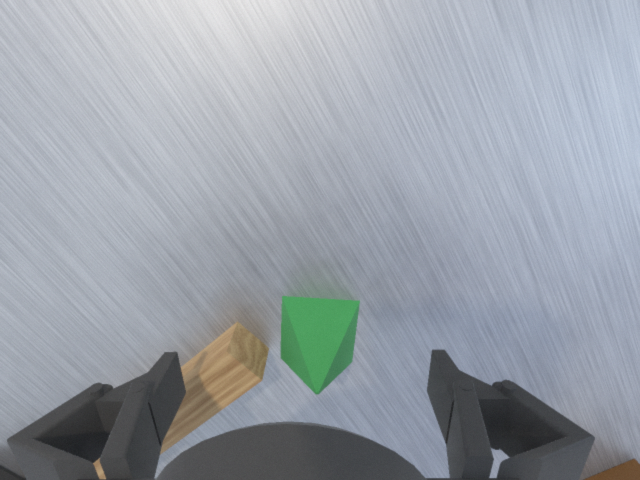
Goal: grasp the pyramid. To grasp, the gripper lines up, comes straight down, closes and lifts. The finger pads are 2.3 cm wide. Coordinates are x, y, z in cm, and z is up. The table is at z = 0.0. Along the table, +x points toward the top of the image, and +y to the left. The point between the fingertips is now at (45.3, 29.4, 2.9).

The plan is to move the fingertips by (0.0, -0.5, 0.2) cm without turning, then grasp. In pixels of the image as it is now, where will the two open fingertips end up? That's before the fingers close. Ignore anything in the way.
(192, 377) and (443, 375)

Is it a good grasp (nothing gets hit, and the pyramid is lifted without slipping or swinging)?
Yes

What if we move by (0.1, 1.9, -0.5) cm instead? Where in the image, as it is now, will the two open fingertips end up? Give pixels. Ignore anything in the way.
(142, 362) and (382, 360)

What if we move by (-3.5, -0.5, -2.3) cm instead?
(217, 392) and (418, 391)
